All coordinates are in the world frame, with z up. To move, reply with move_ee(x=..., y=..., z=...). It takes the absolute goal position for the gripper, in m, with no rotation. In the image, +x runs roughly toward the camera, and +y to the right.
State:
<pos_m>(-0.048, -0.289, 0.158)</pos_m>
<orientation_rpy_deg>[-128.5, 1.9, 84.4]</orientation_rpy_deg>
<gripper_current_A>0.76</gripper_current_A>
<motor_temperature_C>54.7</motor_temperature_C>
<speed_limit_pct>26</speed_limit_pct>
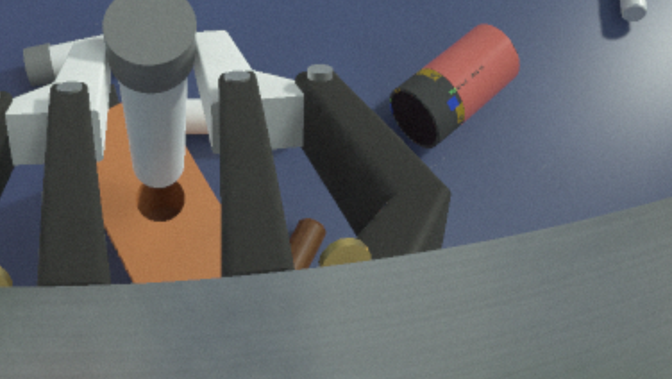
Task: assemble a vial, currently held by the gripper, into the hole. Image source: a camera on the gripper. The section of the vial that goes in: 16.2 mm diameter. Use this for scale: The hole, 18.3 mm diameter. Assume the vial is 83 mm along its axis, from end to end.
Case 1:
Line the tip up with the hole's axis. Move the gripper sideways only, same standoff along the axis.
move_ee(x=-0.050, y=-0.290, z=0.158)
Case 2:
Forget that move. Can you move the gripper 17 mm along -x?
move_ee(x=-0.065, y=-0.289, z=0.158)
